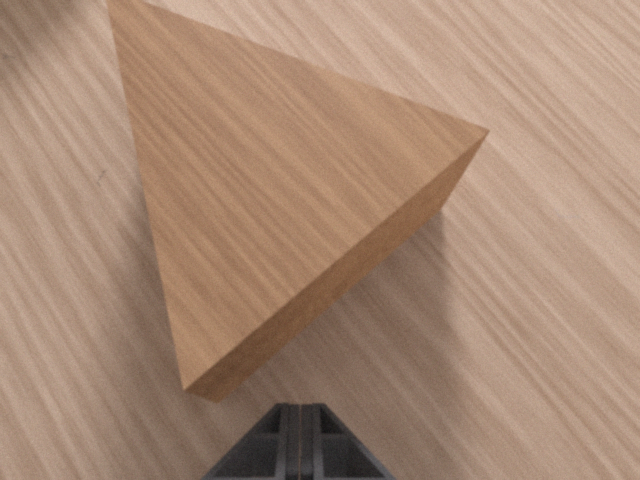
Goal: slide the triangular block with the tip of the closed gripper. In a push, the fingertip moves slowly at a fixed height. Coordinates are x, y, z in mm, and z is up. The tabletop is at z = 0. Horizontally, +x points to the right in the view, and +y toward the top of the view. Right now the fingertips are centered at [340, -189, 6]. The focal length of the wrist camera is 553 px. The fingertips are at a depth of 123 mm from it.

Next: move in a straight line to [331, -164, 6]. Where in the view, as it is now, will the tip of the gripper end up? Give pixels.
[264, 308]

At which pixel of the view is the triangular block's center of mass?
[265, 194]

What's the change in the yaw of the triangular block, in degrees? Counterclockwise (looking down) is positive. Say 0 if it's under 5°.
-13

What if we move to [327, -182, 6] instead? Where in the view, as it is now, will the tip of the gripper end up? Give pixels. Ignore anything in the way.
[242, 386]

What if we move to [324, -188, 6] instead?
[229, 412]
